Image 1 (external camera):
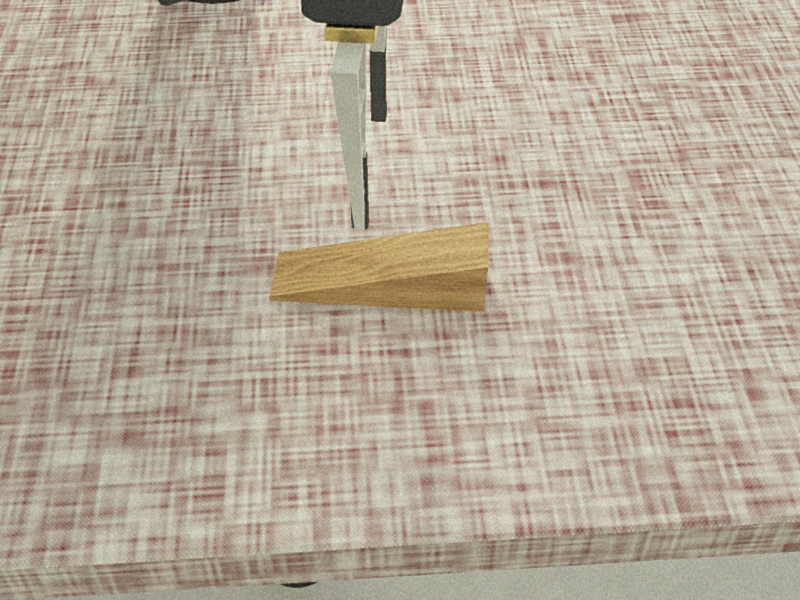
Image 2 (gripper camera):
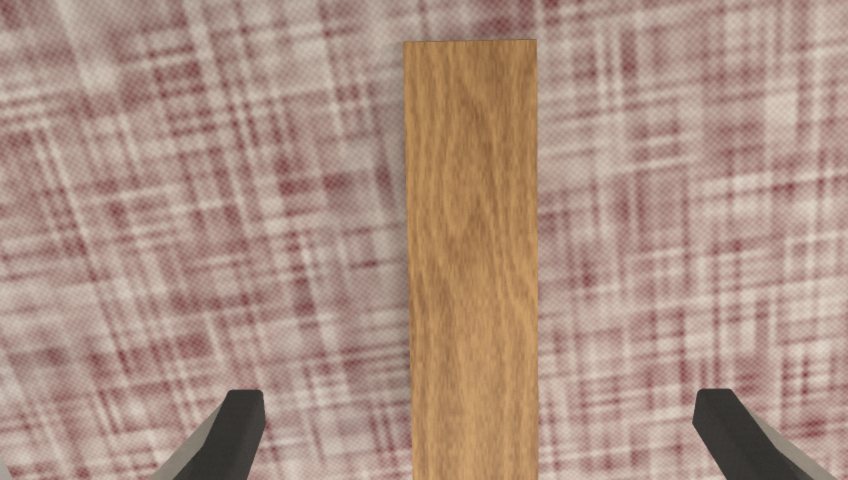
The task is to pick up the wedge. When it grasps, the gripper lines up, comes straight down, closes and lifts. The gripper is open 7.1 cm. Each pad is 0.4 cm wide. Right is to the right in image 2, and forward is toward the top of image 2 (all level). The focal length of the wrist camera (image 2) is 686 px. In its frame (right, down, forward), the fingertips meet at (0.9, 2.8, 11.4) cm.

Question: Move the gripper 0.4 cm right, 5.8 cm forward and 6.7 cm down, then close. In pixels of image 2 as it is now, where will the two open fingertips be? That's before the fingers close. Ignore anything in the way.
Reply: (322, 19) and (634, 20)

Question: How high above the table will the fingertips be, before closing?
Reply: 1.2 cm

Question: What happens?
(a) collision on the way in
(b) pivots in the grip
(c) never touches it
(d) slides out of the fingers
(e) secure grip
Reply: c
